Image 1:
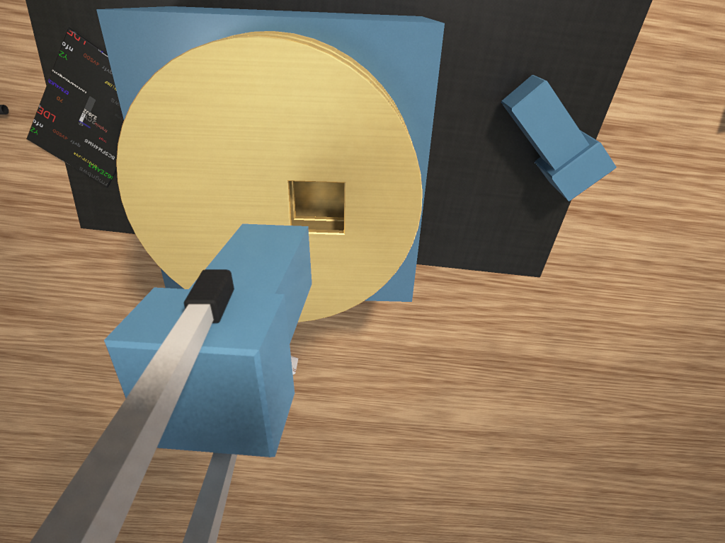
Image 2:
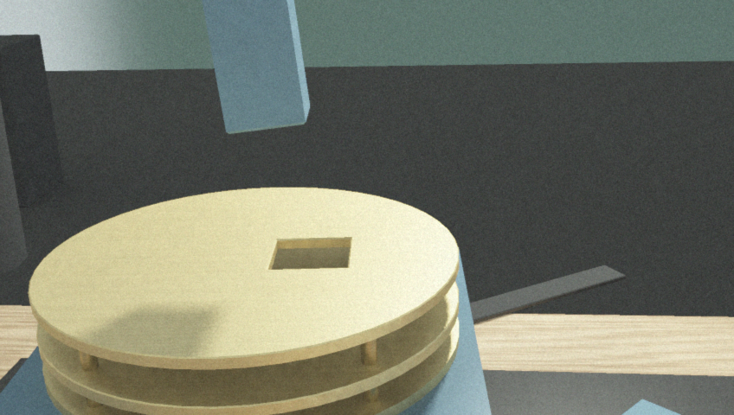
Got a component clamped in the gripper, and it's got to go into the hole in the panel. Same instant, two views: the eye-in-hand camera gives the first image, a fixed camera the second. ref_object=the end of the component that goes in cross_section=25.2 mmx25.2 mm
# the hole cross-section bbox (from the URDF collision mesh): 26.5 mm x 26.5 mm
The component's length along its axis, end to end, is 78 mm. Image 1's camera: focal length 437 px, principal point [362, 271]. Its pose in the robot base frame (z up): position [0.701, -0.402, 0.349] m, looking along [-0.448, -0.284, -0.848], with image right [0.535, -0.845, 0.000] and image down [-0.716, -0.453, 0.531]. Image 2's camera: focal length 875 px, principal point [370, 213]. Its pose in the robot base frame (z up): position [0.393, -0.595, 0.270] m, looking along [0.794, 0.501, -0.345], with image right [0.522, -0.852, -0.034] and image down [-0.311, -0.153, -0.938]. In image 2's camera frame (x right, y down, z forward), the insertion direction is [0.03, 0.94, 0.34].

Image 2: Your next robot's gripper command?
Tilt the component's tail end 5° right and 3° toward the camera, pivoting on its tip. Shift the component 10.4 mm right and 2.3 mm toward the camera. Then push it straight in.

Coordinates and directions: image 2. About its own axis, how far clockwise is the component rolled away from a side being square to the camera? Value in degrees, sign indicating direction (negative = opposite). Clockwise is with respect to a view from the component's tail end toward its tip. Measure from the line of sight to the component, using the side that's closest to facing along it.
+7
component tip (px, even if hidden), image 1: [278, 253]
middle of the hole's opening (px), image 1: [316, 208]
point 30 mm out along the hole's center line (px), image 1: [310, 237]
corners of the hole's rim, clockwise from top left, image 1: [287, 181], [344, 183], [343, 233], [290, 232]
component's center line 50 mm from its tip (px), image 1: [234, 332]
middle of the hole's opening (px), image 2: [310, 252]
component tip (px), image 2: [270, 121]
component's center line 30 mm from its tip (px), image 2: [254, 28]
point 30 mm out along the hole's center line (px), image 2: [305, 169]
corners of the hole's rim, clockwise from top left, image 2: [277, 239], [350, 237], [347, 267], [267, 269]
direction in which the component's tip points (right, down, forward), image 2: [0.13, 0.94, 0.31]
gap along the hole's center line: 46.4 mm
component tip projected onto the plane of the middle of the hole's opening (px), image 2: [280, 252]
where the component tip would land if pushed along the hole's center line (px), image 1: [294, 205]

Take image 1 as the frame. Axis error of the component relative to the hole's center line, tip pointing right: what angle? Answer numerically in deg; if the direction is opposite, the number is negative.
+6
